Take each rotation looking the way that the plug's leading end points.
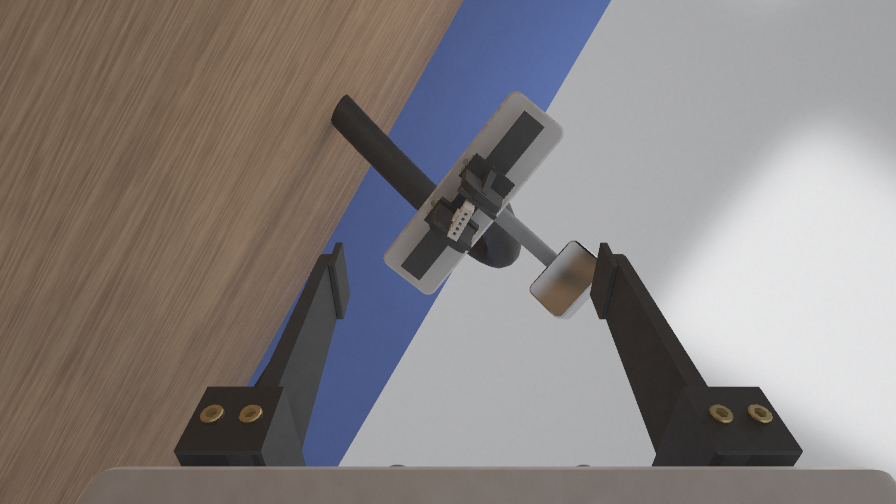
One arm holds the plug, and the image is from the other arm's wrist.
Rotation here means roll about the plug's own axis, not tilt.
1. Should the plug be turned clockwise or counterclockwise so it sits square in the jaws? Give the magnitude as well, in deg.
9 degrees counterclockwise
